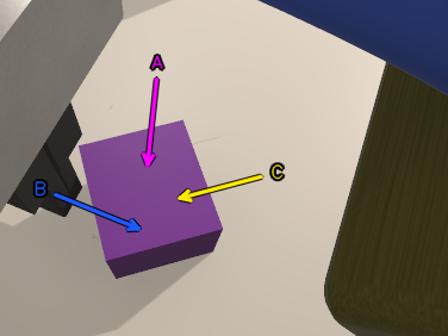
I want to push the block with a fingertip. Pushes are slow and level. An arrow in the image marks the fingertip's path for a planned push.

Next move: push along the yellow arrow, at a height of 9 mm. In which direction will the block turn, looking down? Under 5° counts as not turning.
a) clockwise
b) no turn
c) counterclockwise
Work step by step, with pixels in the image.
The push goes from (260, 176) to (180, 198).
In the image, it goes mostly left.
The center of mass is at (148, 201). Projected to the push's height, it's at (149, 208).
The push's line passes through the center of mass.
Pushing left, through the center of mass, slides it with almost no turn.
Answer: b
